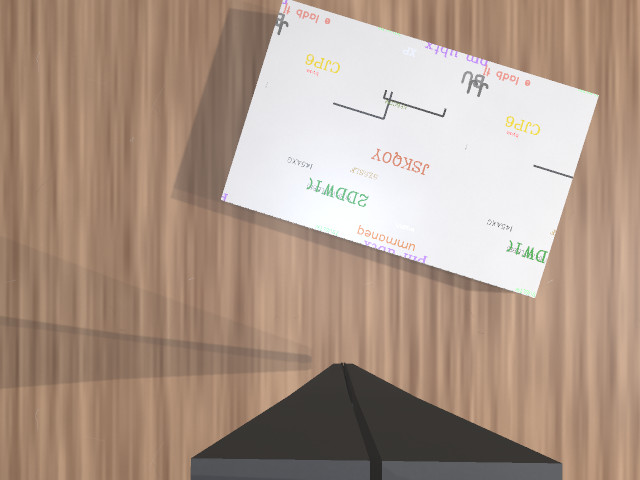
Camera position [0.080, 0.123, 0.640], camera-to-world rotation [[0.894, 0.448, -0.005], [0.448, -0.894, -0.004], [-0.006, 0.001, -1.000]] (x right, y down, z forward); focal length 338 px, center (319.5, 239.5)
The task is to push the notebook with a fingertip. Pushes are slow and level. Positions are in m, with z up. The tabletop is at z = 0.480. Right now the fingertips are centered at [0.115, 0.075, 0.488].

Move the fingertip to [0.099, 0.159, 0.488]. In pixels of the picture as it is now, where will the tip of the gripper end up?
[396, 188]

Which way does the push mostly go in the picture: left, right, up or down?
up

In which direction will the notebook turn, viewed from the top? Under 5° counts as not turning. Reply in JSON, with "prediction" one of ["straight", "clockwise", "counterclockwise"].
{"prediction": "straight"}

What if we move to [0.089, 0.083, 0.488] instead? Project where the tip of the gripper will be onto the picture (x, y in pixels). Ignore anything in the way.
[299, 328]
